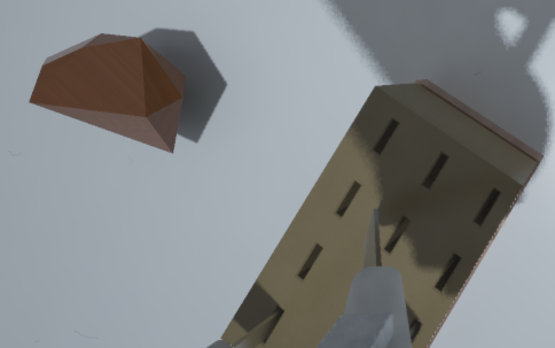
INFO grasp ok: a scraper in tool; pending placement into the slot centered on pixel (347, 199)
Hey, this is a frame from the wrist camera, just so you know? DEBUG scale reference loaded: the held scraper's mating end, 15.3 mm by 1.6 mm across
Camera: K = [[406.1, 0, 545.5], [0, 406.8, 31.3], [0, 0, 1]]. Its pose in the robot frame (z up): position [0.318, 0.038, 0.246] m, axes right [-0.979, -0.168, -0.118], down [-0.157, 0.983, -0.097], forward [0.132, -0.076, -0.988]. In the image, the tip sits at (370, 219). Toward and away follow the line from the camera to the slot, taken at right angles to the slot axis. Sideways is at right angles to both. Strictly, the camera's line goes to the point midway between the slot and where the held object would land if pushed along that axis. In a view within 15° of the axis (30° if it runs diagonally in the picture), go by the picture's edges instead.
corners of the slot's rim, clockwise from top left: (354, 181), (360, 185), (340, 217), (334, 213)
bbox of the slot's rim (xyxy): [334, 181, 360, 217]
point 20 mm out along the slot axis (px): (318, 214)
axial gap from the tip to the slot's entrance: 8.4 mm
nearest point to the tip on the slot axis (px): (336, 205)
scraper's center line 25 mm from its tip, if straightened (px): (334, 243)
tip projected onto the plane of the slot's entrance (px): (380, 213)
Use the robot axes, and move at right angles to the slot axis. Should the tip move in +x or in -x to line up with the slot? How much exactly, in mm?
17.3 mm +x
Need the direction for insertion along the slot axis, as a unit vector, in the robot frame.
[0.00, 0.00, -1.00]
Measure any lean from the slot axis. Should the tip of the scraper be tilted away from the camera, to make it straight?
No
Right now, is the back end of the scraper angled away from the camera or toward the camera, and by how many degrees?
Toward the camera, 26 degrees
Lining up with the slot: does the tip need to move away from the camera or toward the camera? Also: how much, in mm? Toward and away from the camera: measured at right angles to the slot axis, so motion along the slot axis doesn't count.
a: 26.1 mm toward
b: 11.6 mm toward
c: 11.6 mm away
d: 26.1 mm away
c
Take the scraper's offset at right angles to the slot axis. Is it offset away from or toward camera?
Toward
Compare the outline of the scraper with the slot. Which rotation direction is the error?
Counterclockwise
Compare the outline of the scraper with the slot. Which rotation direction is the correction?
Clockwise
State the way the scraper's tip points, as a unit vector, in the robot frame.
[0.51, 0.04, -0.86]
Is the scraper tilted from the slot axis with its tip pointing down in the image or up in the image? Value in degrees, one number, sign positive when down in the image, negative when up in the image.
-17
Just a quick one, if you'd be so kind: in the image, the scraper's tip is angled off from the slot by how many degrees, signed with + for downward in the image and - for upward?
-17°
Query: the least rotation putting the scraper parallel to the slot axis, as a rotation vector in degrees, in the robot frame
[-2, 31, 0]
